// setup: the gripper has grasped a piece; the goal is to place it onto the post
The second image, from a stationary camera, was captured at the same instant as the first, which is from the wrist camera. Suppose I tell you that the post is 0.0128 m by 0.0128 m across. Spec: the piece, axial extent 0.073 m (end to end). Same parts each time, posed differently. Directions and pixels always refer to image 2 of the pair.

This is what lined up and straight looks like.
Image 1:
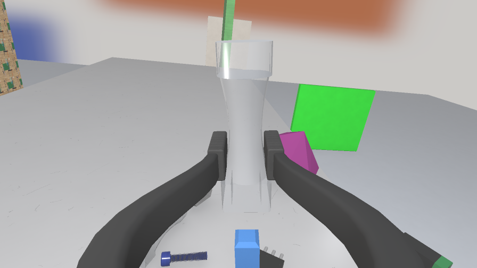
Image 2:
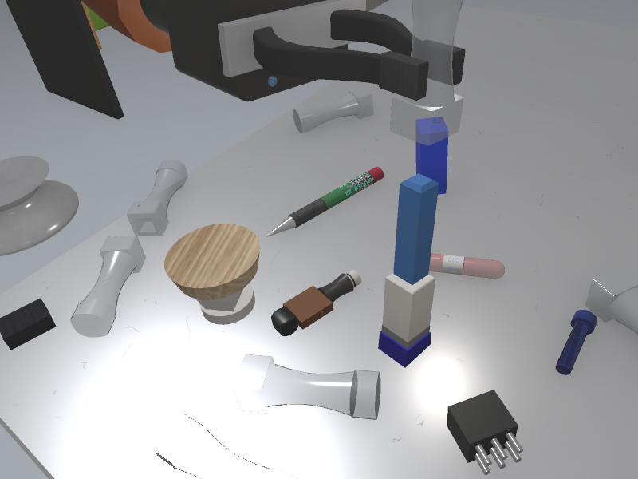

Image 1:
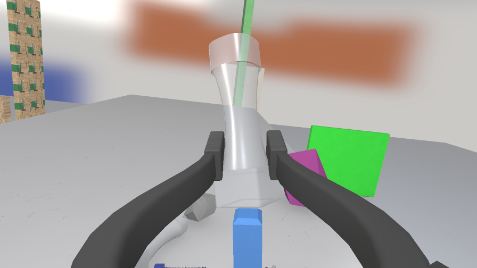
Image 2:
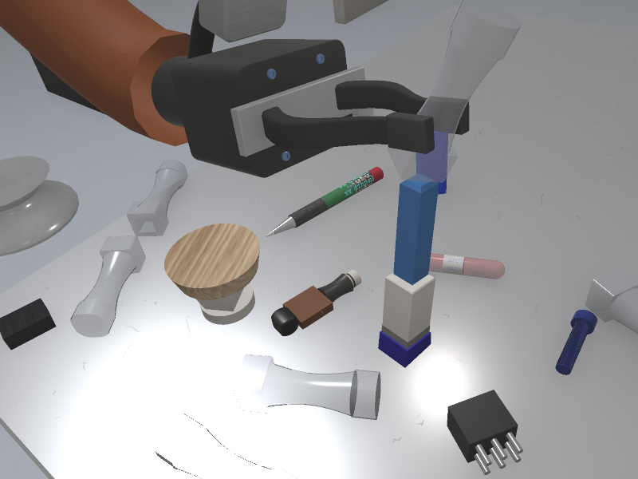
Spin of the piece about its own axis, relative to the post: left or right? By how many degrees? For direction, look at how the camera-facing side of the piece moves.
28° left
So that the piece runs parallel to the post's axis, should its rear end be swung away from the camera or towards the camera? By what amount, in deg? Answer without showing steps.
6° away
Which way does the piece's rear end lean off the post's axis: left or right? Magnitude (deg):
18° right
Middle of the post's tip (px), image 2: (419, 179)

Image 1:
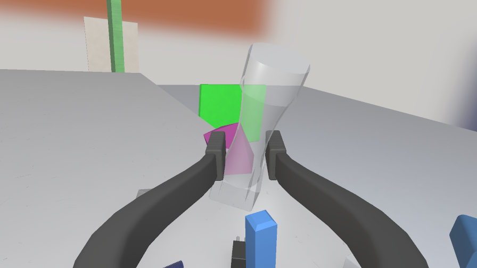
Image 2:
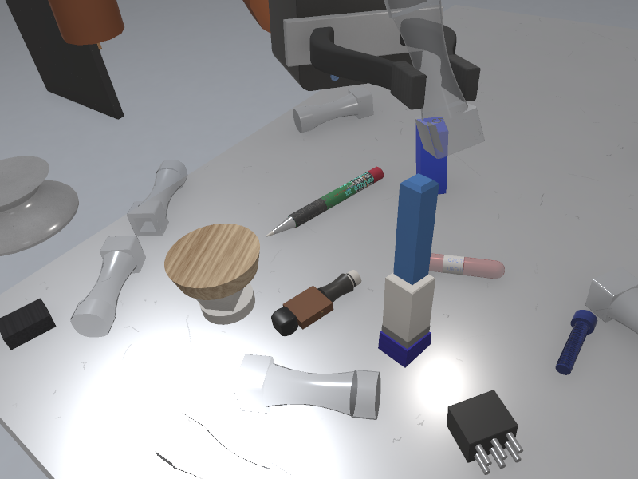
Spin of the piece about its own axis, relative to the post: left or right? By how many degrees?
33° left
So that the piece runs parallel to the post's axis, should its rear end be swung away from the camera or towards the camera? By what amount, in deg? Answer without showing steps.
6° towards
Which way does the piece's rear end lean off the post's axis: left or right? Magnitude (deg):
21° left
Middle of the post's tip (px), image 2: (419, 179)

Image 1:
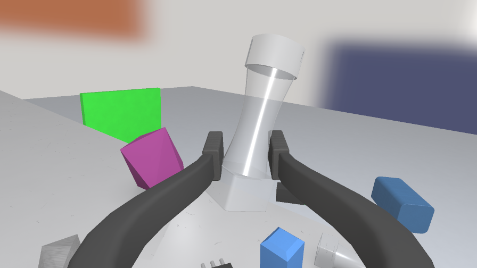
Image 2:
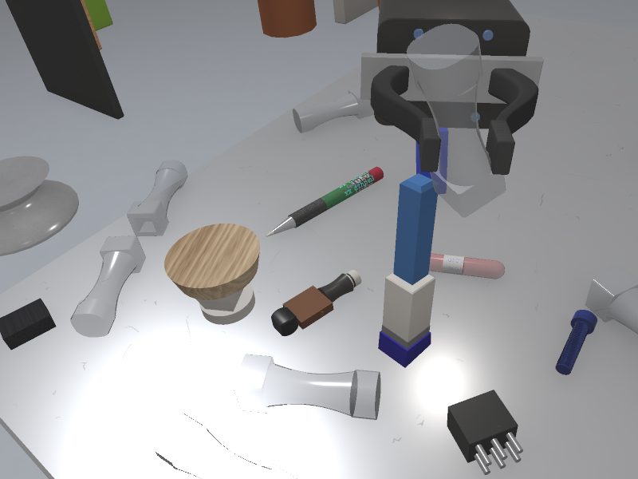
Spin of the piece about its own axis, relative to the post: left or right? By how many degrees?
18° left
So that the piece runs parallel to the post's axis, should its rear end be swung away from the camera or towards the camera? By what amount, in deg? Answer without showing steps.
20° away
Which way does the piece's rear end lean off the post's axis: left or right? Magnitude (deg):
14° left
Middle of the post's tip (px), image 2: (419, 179)

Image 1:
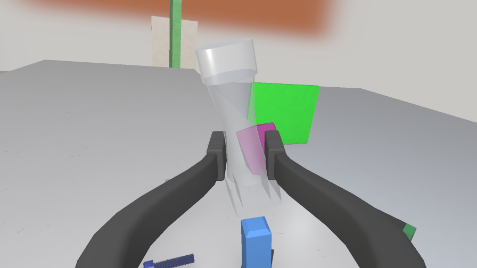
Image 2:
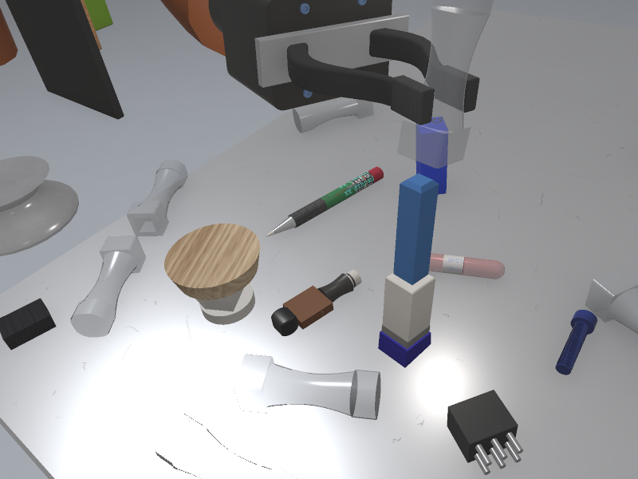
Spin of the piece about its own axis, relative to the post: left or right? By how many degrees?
3° right
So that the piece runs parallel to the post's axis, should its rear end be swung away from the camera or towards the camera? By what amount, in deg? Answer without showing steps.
8° towards
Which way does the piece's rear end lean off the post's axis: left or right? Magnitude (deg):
5° right
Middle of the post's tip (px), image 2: (419, 179)

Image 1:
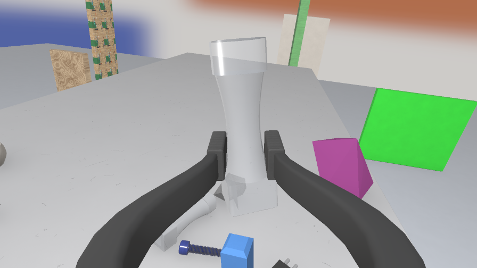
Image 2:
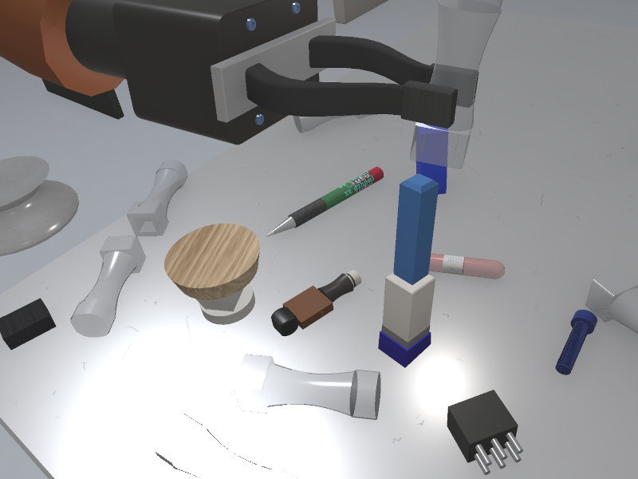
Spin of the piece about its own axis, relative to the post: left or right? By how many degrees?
32° right
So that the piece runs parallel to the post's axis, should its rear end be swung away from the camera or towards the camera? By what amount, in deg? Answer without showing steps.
1° towards
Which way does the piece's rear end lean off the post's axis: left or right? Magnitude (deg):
5° right
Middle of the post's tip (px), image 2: (419, 179)
